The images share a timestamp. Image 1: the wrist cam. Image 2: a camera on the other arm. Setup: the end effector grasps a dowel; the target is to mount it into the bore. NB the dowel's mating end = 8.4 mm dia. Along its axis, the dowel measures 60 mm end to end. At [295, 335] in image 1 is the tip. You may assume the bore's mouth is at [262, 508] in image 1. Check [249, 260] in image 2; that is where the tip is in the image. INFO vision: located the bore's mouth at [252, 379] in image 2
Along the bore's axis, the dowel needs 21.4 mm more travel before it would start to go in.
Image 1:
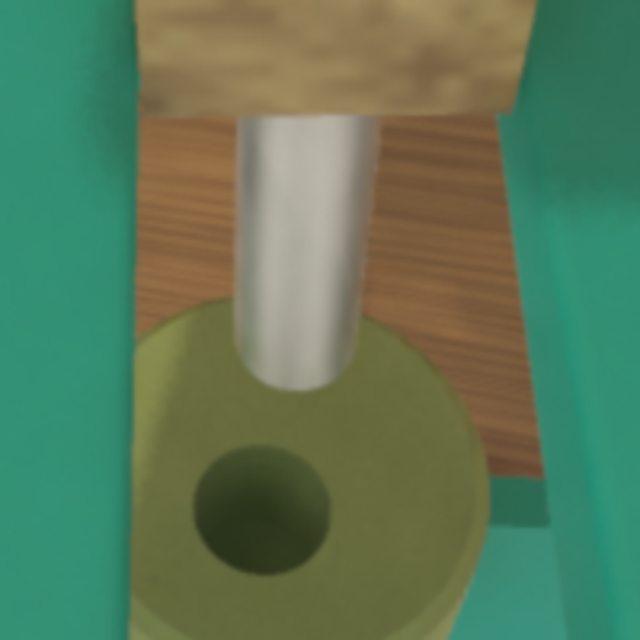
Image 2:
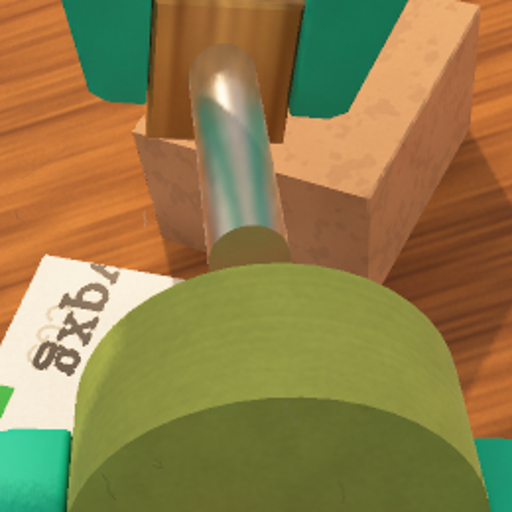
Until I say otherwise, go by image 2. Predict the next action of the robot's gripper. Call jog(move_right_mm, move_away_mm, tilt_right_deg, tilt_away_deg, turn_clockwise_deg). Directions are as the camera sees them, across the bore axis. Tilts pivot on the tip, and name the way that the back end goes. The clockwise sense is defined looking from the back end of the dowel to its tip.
jog(-0.5, -3.4, 2, 0, 0)
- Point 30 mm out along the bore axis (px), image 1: [290, 313]
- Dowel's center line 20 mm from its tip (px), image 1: [305, 170]
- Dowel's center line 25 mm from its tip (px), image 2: [230, 129]
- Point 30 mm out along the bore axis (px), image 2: [238, 183]
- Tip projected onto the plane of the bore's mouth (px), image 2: [260, 407]
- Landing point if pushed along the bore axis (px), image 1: [275, 469]
